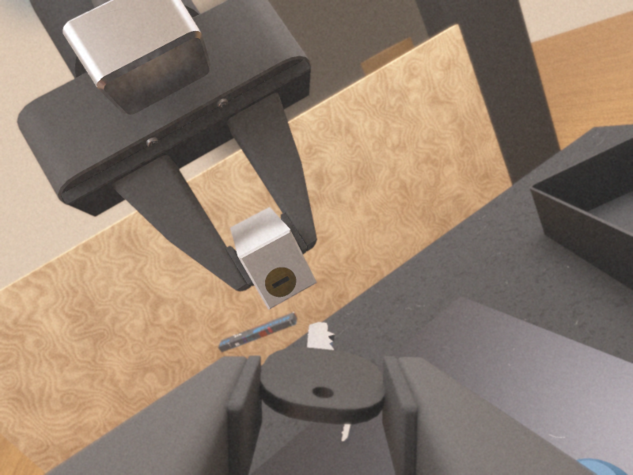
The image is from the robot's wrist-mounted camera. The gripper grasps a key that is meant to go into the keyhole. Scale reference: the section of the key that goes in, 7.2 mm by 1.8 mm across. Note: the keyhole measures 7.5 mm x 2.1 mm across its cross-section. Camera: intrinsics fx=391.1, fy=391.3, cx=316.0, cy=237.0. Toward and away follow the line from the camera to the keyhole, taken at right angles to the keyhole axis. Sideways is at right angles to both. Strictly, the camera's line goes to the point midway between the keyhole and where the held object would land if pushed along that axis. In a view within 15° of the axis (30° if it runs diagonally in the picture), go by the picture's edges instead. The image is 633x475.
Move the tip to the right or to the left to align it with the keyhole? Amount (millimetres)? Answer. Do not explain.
left, 4.8 mm

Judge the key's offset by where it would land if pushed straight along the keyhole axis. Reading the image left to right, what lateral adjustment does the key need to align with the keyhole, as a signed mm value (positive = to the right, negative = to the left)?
-4.8 mm

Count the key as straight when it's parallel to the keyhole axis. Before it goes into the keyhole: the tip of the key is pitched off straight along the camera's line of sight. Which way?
Away from the lens

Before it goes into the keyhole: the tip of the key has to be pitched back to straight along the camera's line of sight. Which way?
Toward the lens

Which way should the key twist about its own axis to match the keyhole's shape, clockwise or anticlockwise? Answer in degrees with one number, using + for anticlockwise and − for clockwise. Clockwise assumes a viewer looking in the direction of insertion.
32.3

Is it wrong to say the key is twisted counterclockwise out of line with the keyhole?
Yes

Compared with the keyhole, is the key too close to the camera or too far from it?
Too close

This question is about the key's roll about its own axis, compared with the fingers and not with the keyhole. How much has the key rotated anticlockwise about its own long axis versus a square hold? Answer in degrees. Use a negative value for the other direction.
-6.1
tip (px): (322, 325)
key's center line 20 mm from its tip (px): (322, 356)
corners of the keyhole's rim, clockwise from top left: (271, 284), (287, 275), (289, 279), (273, 288)
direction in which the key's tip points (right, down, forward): [0.01, -0.13, 0.99]
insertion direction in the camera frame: [-0.27, -0.24, 0.93]
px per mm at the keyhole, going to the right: 2.4
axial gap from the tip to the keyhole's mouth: 55.4 mm
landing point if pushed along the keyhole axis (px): (284, 264)
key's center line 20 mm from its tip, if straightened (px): (346, 365)
